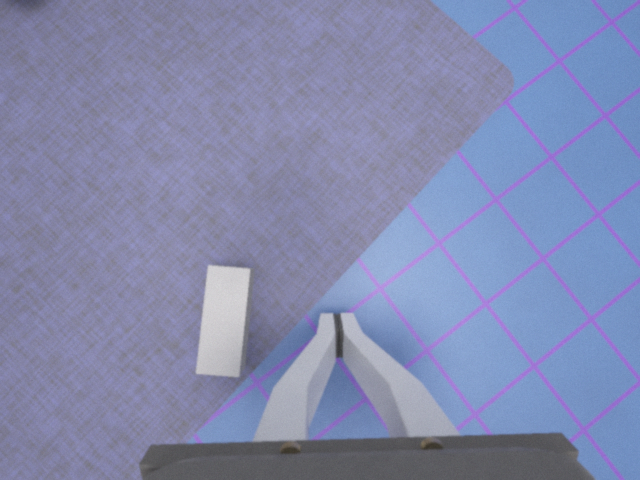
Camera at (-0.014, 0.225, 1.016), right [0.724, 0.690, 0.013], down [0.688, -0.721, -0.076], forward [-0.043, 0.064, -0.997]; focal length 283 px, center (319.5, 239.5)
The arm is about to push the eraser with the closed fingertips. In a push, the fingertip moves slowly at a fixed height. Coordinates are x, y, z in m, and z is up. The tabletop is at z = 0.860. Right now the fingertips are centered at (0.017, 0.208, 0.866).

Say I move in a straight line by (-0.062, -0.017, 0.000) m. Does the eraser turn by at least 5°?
Yes.

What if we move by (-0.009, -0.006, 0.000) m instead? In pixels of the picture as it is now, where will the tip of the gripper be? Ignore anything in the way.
(316, 322)

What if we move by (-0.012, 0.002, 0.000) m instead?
(321, 307)

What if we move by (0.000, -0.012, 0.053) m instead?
(324, 388)

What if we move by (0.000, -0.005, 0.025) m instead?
(332, 348)

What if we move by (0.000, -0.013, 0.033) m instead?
(320, 368)

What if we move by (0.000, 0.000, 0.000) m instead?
(336, 326)
